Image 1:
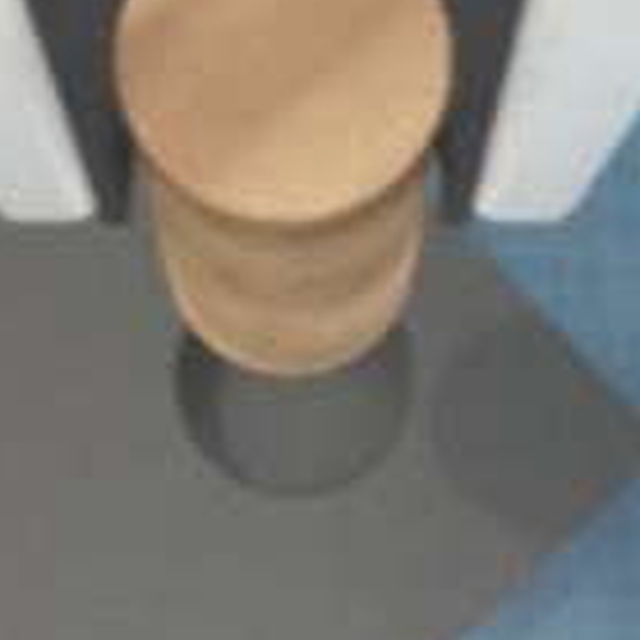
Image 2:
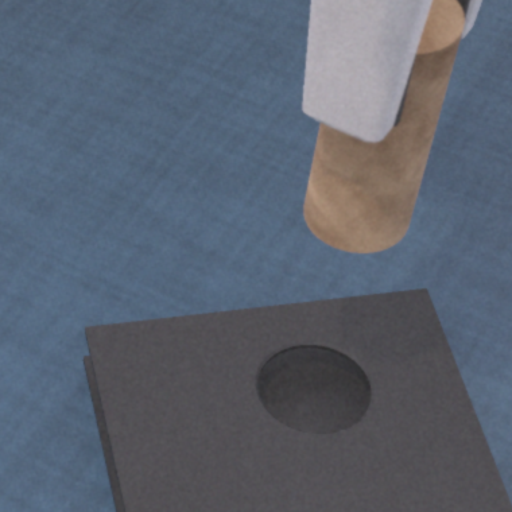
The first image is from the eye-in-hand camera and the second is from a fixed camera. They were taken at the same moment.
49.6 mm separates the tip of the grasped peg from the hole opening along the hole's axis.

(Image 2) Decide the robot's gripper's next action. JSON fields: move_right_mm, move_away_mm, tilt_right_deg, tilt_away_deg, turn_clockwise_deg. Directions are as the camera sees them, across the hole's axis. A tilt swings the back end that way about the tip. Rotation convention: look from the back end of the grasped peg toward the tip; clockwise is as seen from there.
{"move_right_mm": -0.3, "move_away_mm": -0.1, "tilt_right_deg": 0, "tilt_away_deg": 0, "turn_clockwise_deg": 0}
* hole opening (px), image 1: (294, 376)
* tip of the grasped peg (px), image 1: (290, 253)
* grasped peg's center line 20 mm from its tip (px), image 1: (287, 180)
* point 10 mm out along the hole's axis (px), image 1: (293, 355)
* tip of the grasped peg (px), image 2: (356, 214)
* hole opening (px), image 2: (314, 386)
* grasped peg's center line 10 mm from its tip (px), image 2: (366, 173)
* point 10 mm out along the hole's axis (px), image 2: (322, 355)
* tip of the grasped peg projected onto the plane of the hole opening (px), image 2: (316, 386)
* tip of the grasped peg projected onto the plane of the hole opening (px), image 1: (295, 378)
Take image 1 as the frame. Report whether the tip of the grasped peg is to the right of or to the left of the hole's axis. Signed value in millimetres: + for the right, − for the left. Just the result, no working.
0
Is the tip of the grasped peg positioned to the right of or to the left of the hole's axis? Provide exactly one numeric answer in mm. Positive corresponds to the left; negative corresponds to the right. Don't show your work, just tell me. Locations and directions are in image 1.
0
